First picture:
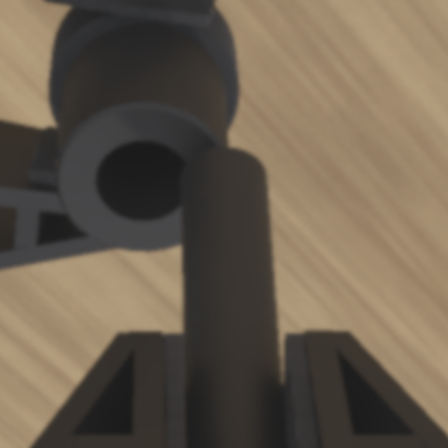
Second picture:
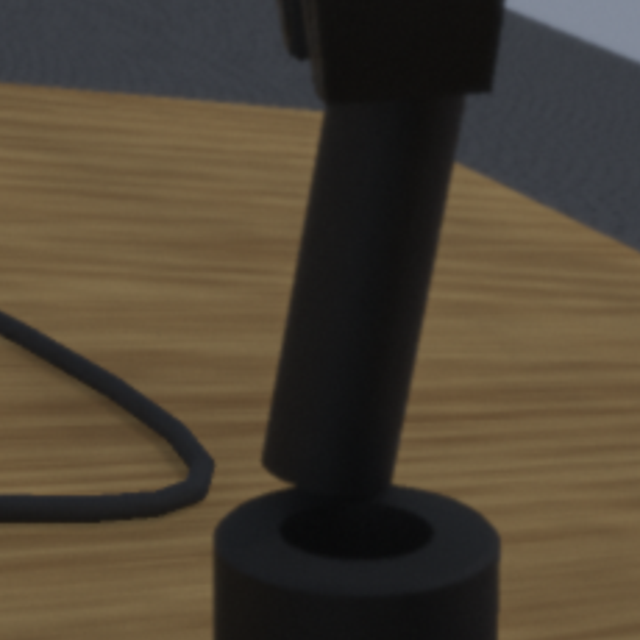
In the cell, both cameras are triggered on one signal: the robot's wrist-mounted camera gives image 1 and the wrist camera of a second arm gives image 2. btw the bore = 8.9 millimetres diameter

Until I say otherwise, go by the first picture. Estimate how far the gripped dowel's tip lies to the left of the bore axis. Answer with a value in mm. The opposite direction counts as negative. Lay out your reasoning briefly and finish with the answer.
Leading end at x=224, y=179, bore at x=143, y=181
Gap along the axis ≈ 0.8 mm
Pushed straight in, it lands at x=223, y=174
Its miss has a component of 80.8 px to the right
Scale that way ≈ 10.73 px/mm
Offset = 80.8 / 10.73 = 7.5 mm
Final answer: -7.5
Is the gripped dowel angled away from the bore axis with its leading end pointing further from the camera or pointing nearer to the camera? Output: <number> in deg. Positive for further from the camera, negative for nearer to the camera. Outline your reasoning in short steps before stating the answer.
If it were straight, the gripped dowel would be seen about 33° from end-on
It's seen about 43° from end-on
Its tail end leans 43 - 33 = 10° further from the camera, so its leading end points nearer to the camera
Final answer: -10
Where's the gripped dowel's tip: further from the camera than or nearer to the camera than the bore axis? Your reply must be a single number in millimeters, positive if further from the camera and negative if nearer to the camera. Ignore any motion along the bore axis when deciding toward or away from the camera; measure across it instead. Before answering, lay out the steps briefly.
The first picture: leading end at x=224, y=179, bore at x=143, y=181
The second picture: leading end at x=326, y=471, bore at x=356, y=530
Let g be the gap along the axis, d the offset away from the first picture's camera, and s the offset to the right in the first picture
s ≈ 7.5 mm
In the first picture it looks -0.2 mm out along the axis: 0.54 g + 0.84 d - 0.03 s = -0.2
In the second picture it looks 3.5 mm out along the axis: 0.93 g + 0.07 d + 0.37 s = 3.5
Solving: g = 0.8 mm, d = -0.5 mm
Final answer: -0.5
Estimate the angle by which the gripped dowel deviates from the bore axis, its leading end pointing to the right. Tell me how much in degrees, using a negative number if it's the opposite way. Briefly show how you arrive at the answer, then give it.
Leading end at x=224, y=179
20 mm back along its center line: x=231, y=342
If it were straight, that would be at x=233, y=312
The difference has a component of 2.2 px to the left
At about 12.08 px/mm, that's 2.2 / 12.08 = 0.2 mm
Its tail end leans asin(0.2 / 20) = 1° that way, so its leading end points to the right
Final answer: 1
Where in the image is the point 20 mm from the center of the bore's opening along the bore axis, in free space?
x=142, y=313
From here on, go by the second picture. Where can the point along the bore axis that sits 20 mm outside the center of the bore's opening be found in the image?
x=360, y=192
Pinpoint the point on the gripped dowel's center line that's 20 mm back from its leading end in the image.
x=386, y=152
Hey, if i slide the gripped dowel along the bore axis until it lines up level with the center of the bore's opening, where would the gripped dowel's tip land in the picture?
x=326, y=484
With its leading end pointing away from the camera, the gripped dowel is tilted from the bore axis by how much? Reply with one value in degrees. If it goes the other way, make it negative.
-1
